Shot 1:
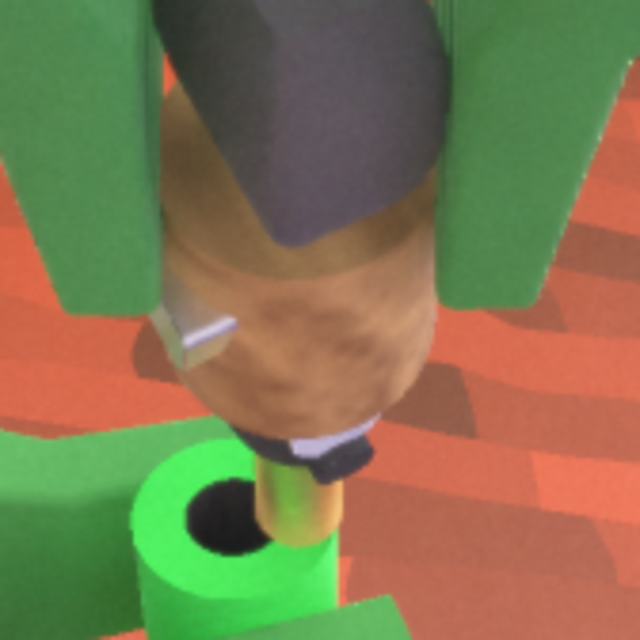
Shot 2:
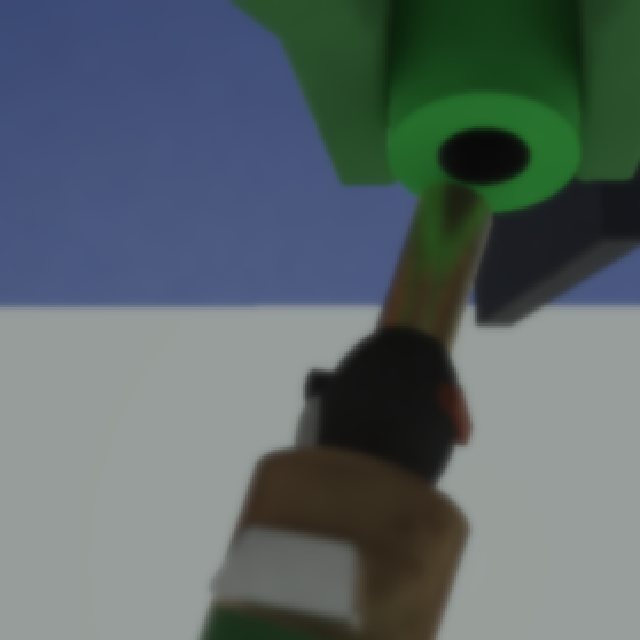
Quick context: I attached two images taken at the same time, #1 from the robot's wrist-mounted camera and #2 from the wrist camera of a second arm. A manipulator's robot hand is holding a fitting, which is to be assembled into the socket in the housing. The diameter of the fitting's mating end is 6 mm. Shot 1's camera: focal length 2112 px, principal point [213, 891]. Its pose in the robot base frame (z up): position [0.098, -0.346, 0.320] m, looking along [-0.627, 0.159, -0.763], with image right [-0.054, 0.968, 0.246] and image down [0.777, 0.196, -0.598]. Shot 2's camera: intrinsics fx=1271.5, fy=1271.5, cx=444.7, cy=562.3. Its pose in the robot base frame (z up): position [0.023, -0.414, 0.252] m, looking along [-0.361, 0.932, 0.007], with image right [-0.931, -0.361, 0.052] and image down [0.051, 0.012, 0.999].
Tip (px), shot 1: [299, 509]
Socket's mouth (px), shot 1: [233, 516]
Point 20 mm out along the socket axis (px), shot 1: [220, 310]
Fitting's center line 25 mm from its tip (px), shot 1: [298, 326]
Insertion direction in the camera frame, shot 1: [0.05, 0.48, 0.87]
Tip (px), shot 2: [455, 207]
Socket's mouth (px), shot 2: [483, 157]
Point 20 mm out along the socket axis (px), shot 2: [483, 400]
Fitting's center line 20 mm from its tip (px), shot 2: [385, 428]
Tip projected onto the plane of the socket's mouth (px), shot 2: [456, 190]
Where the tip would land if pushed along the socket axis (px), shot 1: [299, 523]
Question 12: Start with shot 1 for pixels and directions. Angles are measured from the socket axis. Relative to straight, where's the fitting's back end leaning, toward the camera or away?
It's leaning toward the camera.
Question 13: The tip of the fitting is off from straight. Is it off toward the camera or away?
away
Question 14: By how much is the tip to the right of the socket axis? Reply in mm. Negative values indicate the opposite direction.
5
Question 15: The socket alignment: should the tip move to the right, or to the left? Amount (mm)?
5 mm left
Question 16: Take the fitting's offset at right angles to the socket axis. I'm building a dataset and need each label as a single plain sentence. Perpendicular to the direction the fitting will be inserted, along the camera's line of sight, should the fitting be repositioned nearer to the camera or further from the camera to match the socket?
It should be repositioned further from the camera.
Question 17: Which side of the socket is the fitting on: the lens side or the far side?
the lens side
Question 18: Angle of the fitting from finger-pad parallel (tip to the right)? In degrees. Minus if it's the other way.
0
